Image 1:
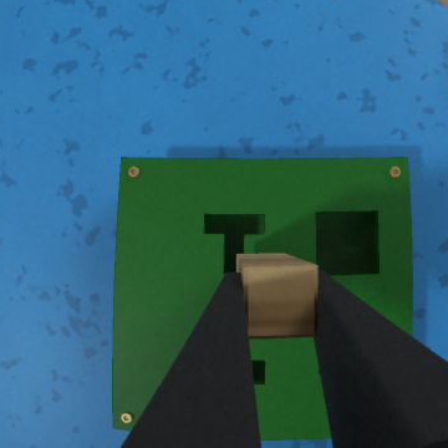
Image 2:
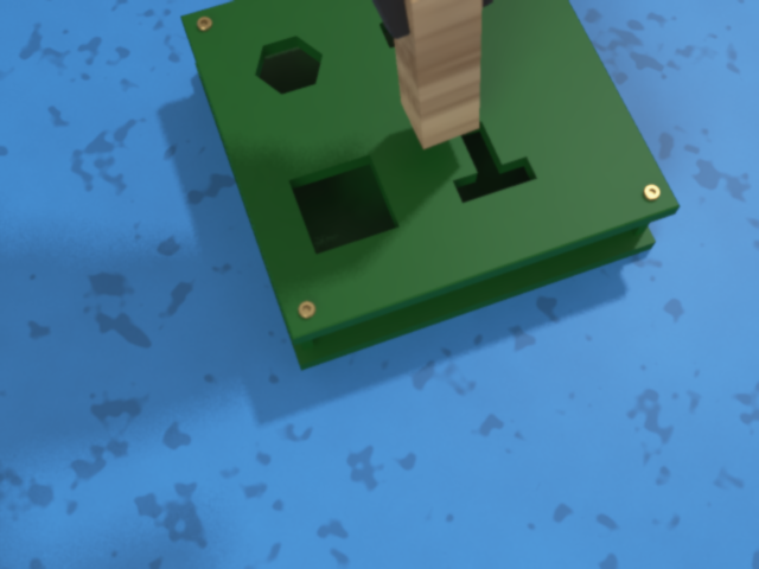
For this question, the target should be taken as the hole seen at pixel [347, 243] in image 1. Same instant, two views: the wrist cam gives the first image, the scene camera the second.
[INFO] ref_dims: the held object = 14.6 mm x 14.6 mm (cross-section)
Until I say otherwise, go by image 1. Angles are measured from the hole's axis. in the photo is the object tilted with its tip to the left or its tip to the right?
left
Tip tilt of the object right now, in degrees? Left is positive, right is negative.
+4°
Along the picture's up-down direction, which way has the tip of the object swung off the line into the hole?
Upward
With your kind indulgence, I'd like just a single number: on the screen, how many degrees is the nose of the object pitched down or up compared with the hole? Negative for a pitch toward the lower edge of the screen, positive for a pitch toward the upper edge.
+3°
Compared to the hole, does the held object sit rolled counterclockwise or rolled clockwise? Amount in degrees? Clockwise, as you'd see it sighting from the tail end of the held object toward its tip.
1° counterclockwise
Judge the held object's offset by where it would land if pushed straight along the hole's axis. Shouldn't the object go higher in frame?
Yes
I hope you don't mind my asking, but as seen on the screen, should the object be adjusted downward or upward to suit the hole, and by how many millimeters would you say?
Upward, 10 mm
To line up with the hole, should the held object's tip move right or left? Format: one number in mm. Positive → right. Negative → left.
29
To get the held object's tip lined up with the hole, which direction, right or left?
right
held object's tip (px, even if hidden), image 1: (260, 276)
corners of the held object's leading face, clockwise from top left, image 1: (239, 256), (280, 255), (280, 296), (239, 297)
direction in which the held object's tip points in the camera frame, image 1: [0.00, 0.25, 0.97]
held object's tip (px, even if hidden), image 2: (439, 117)
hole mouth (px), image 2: (343, 203)
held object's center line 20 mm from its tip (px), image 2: (437, 68)
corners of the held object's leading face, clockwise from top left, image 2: (406, 106), (453, 88), (474, 128), (425, 147)
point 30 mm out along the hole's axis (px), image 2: (338, 140)
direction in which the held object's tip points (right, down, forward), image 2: [0.09, 0.39, 0.92]
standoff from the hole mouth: 8 mm
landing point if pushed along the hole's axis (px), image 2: (437, 134)
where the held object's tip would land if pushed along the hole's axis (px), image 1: (259, 275)
